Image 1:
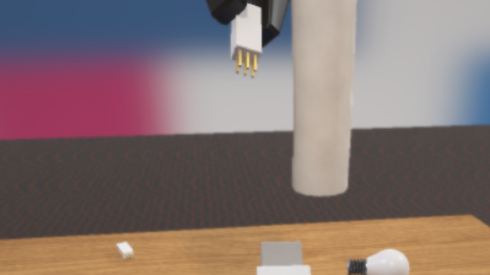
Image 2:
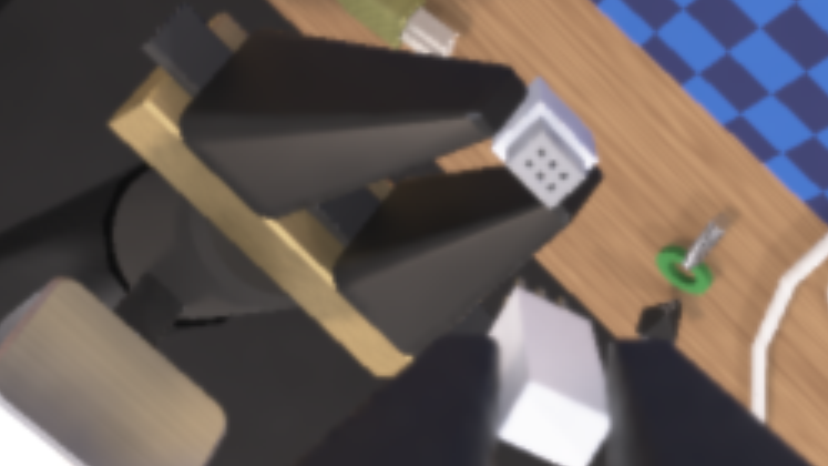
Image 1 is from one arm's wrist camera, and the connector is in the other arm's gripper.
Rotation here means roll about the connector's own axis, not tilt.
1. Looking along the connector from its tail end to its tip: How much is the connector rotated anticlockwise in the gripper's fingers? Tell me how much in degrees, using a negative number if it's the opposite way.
-27
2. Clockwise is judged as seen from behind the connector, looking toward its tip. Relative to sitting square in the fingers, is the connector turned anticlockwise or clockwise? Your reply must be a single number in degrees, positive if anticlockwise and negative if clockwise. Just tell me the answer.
-27
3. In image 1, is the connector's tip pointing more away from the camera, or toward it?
Toward
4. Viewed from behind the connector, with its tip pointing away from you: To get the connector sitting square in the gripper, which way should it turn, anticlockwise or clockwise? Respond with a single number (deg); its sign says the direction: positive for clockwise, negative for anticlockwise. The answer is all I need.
-27
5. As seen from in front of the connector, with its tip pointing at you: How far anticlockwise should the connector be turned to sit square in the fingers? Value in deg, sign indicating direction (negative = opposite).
-27
